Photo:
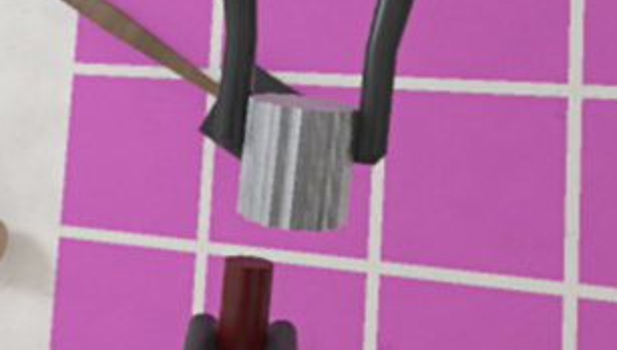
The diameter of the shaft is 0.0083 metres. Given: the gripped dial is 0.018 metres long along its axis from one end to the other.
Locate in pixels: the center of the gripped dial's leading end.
(291, 215)

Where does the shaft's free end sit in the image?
(249, 261)

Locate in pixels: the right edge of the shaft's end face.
(274, 263)

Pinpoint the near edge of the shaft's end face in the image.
(248, 267)

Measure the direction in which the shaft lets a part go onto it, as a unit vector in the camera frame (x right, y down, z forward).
[-0.09, 1.00, -0.02]

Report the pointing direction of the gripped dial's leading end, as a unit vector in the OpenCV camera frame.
[-0.11, 0.99, 0.05]

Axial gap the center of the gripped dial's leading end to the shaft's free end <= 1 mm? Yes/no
No

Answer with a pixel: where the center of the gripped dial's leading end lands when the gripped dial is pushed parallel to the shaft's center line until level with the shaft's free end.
(286, 270)

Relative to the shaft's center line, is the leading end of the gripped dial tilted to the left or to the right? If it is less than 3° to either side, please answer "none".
none

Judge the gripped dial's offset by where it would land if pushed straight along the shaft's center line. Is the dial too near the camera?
Yes

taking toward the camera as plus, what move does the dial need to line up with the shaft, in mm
-3.3 mm

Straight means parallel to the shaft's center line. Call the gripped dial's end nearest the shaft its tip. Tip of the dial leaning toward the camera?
No

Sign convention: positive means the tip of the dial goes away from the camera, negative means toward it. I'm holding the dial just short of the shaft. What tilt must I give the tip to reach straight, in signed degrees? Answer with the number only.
-4
